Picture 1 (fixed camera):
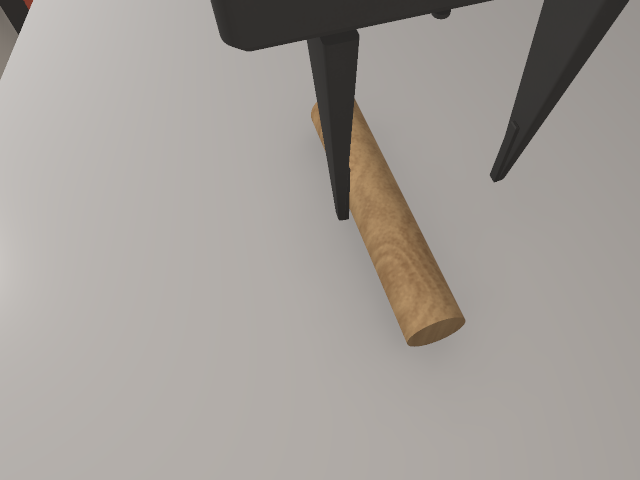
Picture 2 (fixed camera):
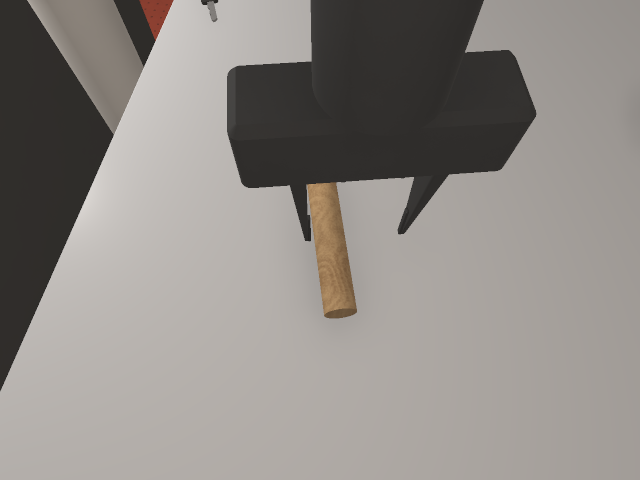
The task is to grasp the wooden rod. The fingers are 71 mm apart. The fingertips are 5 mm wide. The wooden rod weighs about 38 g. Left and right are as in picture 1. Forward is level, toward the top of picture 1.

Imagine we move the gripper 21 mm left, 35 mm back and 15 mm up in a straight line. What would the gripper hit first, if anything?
Nothing
